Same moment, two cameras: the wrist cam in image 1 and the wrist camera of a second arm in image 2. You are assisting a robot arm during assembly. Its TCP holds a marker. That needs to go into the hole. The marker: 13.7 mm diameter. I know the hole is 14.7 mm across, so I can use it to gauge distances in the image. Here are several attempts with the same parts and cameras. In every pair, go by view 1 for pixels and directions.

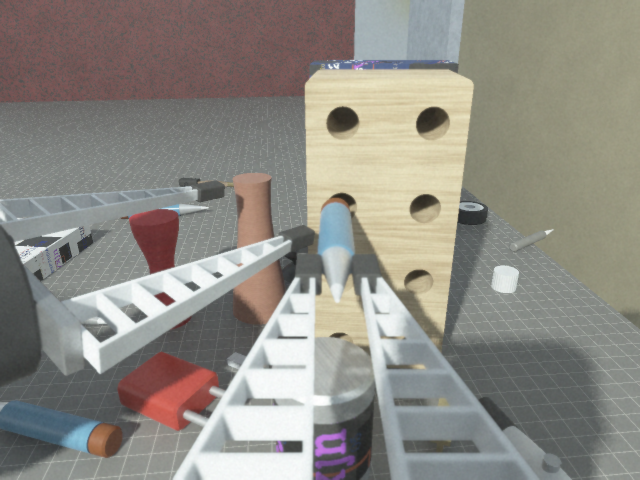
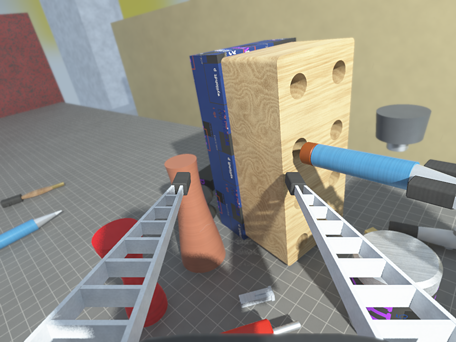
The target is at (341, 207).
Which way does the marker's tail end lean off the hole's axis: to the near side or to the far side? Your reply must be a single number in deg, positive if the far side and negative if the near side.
-2.9
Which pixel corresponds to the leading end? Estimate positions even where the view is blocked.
(335, 211)
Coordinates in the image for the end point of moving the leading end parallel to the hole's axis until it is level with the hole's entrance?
(335, 206)
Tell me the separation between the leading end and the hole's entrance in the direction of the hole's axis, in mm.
6.5

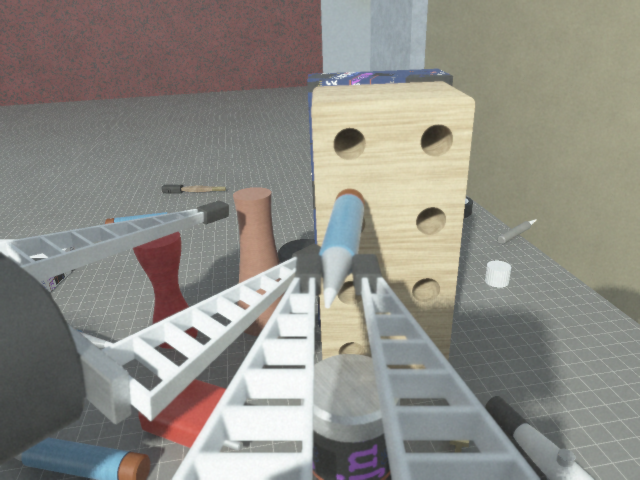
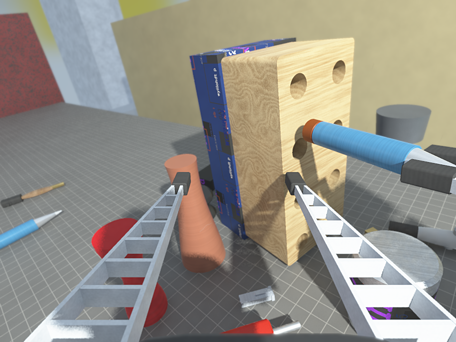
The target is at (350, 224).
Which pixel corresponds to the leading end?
(350, 201)
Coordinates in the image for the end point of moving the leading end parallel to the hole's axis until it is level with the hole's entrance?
(349, 195)
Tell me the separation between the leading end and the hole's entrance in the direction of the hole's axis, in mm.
8.0

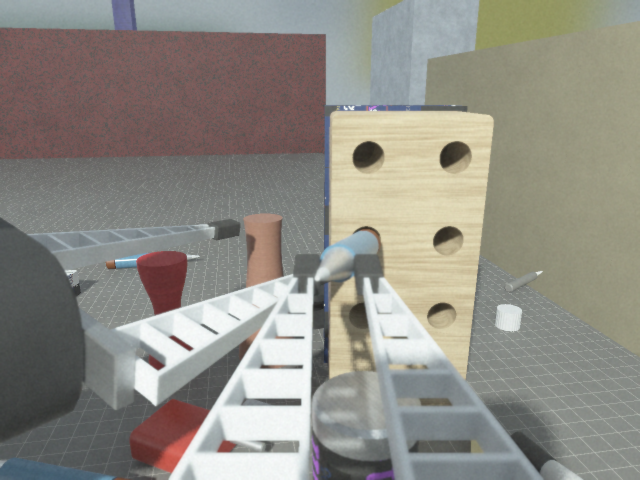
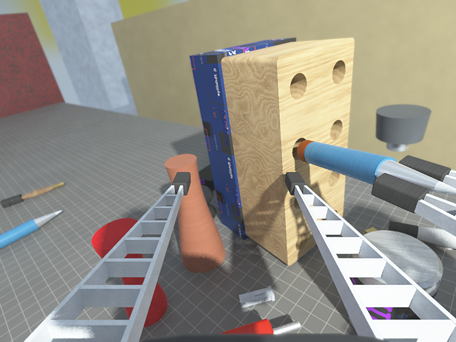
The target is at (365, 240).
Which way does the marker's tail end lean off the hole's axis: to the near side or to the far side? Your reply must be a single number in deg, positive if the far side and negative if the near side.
-14.4
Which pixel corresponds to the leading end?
(366, 243)
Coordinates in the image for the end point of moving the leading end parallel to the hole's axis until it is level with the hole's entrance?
(365, 241)
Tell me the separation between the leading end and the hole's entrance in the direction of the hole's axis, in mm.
4.2

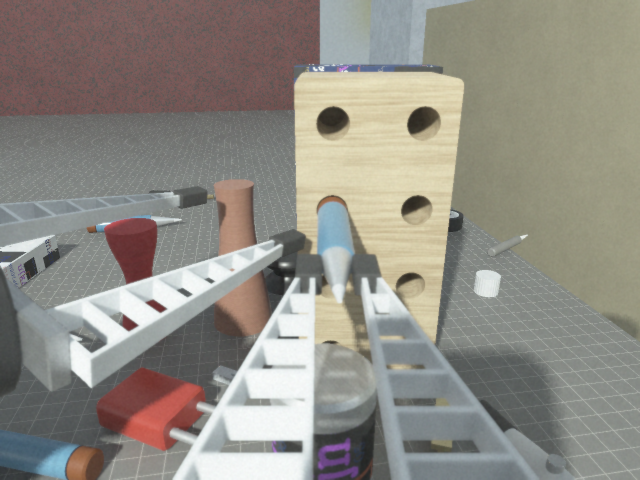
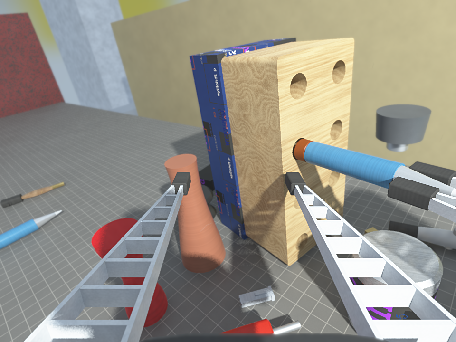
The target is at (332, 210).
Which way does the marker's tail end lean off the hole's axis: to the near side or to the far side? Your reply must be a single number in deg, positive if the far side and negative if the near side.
-0.4
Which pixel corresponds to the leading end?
(332, 210)
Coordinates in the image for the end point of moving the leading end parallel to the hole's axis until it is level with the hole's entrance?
(332, 210)
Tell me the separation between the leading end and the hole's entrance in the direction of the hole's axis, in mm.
0.2
